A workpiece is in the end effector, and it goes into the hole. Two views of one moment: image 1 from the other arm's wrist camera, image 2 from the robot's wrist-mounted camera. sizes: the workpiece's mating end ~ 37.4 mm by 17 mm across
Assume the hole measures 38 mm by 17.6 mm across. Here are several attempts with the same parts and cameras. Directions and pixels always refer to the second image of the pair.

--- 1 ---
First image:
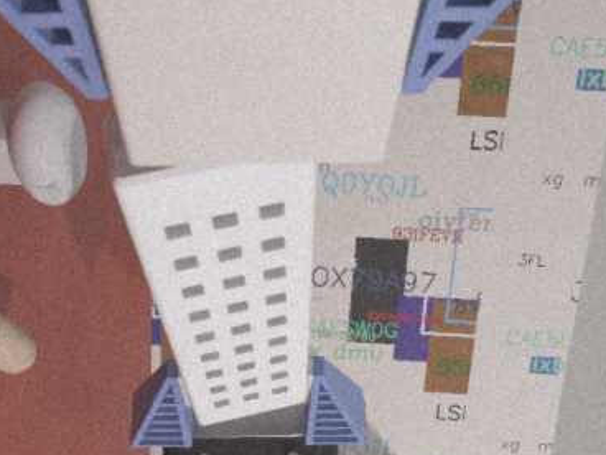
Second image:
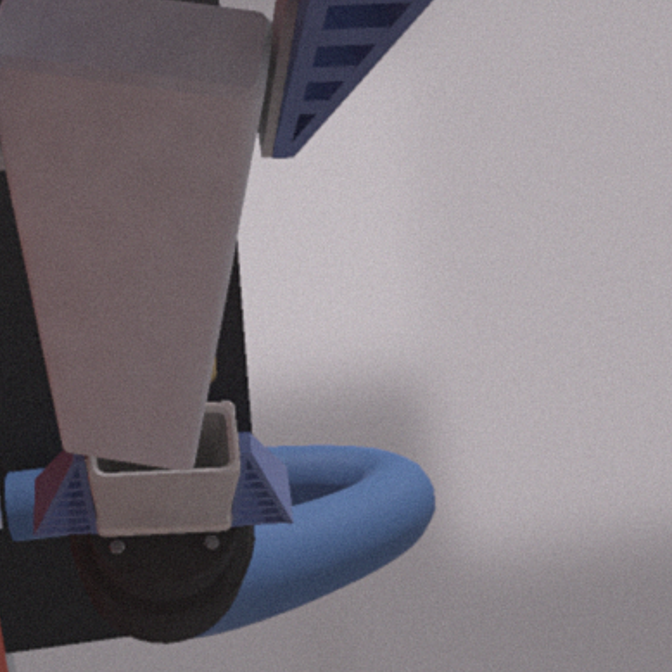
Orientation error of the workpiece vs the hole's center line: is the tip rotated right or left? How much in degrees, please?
Left, 2°
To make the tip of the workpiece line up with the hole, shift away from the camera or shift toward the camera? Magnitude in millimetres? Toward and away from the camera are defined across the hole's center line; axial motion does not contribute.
Toward, 1 mm
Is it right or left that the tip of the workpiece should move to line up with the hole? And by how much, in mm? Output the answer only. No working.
Right, 9 mm
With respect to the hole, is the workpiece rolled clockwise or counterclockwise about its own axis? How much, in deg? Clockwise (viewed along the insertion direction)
Clockwise, 12°
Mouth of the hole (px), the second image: x=162, y=440

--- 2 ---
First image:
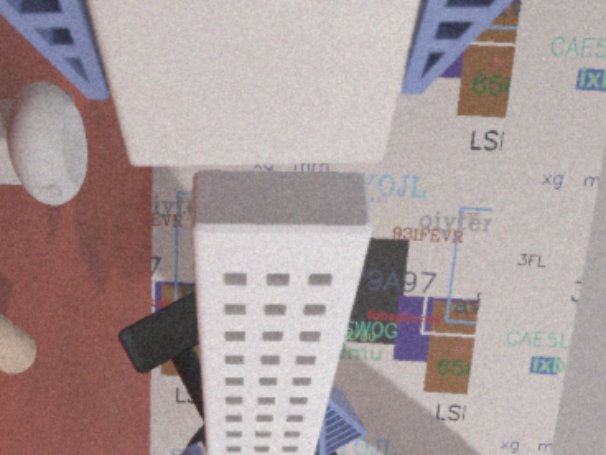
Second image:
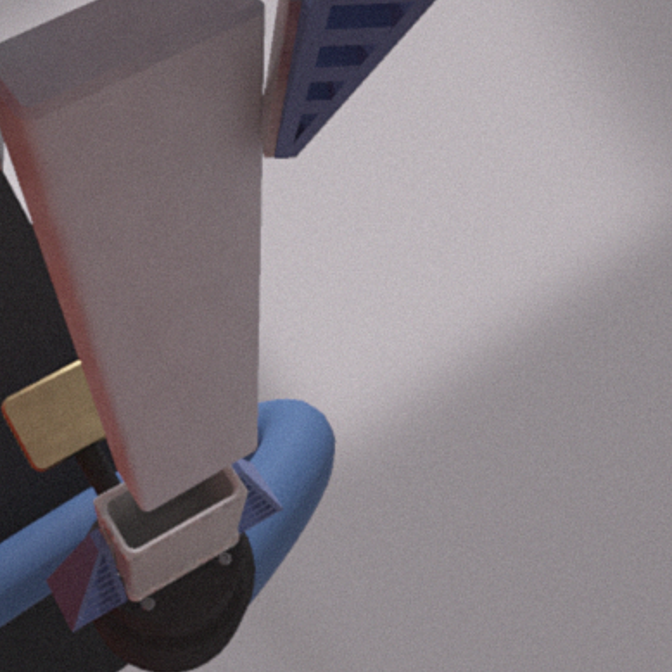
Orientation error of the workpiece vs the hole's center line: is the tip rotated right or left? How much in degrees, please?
Right, 6°
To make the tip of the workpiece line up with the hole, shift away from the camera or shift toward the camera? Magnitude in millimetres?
Toward, 3 mm
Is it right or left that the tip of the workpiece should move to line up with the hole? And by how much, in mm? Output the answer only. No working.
Left, 4 mm
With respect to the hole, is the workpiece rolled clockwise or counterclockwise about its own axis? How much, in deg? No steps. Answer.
0°
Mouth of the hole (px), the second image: x=170, y=496
